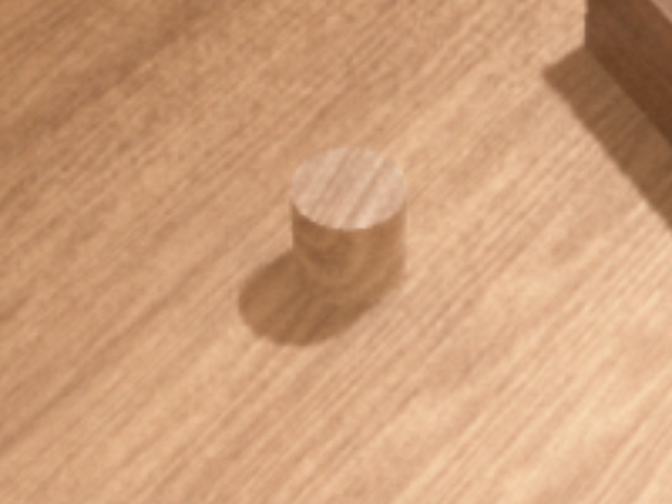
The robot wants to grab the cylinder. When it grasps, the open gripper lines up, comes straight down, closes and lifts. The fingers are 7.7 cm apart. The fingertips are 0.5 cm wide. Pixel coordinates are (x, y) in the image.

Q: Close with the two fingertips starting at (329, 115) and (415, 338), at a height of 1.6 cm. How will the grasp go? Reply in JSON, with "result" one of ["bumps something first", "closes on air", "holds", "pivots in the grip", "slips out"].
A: {"result": "holds"}
